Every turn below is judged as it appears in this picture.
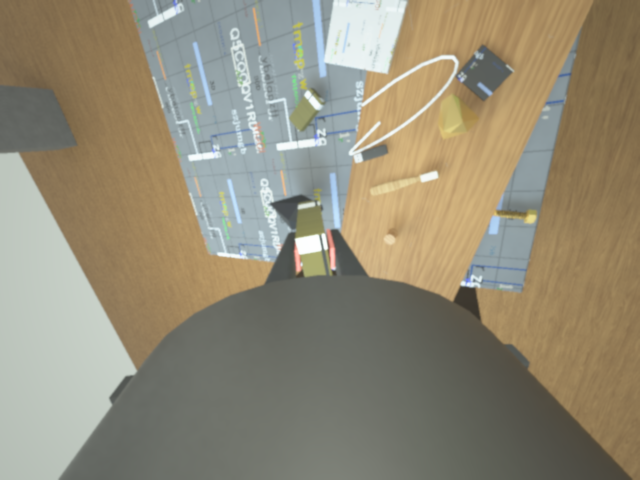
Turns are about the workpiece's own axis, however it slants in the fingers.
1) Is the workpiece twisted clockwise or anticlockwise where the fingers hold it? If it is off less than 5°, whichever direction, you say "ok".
anticlockwise

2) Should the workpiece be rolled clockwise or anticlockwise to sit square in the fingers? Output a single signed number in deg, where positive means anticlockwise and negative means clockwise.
-7
